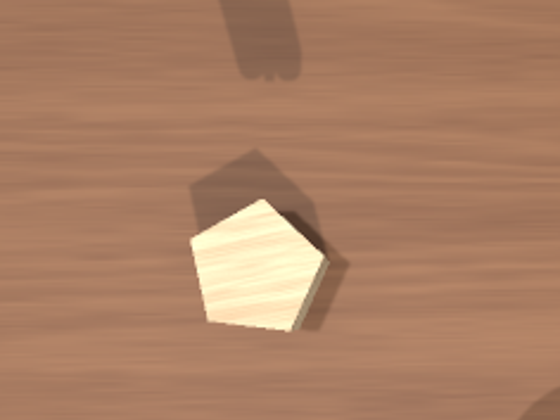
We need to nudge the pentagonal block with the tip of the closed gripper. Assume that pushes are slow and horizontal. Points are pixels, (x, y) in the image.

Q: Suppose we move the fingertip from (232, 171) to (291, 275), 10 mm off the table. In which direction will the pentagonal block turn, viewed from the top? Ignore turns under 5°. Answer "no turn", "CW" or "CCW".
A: CW
